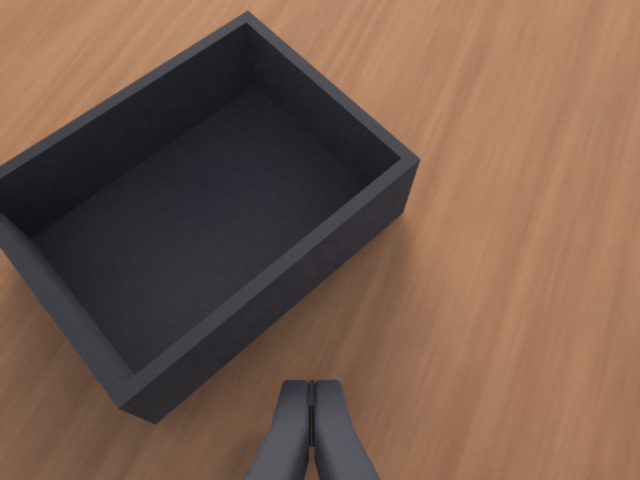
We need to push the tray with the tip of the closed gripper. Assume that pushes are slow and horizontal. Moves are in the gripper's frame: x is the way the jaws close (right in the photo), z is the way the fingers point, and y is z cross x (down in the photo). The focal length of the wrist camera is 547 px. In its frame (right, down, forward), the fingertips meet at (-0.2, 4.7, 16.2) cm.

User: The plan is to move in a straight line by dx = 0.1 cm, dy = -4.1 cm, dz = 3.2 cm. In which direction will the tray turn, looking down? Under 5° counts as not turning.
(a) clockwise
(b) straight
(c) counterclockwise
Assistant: c

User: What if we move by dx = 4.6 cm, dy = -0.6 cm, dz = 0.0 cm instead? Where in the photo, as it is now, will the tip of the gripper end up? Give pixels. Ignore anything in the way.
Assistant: (467, 380)

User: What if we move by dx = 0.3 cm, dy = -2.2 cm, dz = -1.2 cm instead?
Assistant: (323, 348)
